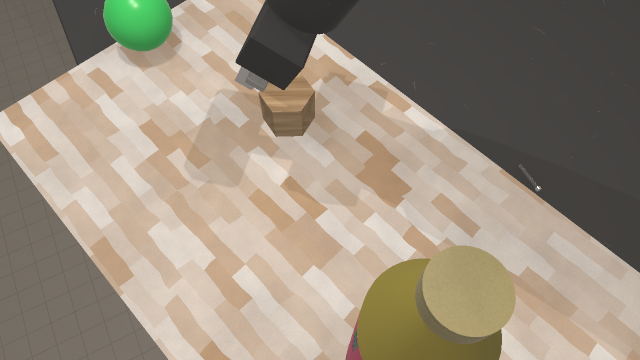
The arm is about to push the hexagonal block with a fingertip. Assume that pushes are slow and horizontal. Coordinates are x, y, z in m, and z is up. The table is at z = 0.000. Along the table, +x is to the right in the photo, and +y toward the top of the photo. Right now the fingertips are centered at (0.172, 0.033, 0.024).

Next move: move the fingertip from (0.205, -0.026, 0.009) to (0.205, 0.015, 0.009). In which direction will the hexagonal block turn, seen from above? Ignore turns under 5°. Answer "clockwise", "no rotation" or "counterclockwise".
clockwise
